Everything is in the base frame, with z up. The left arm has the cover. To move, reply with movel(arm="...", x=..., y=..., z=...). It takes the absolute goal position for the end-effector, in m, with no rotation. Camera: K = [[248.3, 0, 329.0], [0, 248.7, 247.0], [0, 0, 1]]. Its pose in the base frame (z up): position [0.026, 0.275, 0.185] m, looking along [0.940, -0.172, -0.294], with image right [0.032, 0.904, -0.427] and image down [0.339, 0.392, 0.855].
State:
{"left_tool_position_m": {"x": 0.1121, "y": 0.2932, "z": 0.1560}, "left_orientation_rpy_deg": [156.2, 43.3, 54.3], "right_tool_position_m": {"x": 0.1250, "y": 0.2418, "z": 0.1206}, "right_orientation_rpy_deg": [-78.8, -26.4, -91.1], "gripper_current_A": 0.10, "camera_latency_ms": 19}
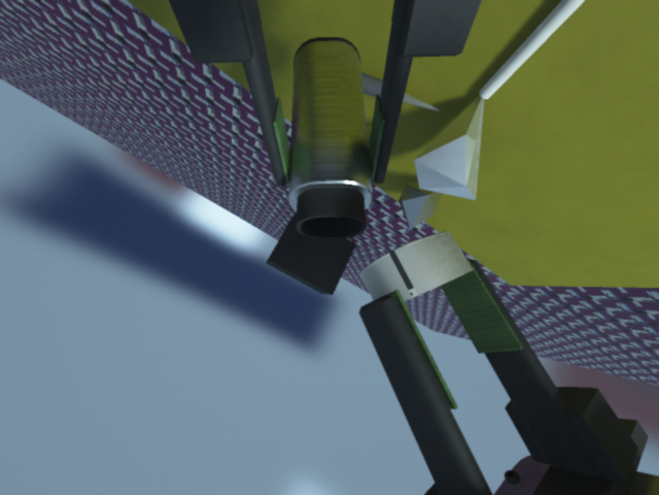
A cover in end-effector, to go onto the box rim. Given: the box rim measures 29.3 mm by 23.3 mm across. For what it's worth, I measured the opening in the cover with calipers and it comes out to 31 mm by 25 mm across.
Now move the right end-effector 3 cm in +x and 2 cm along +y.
movel(arm="right", x=0.1550, y=0.2618, z=0.1206)
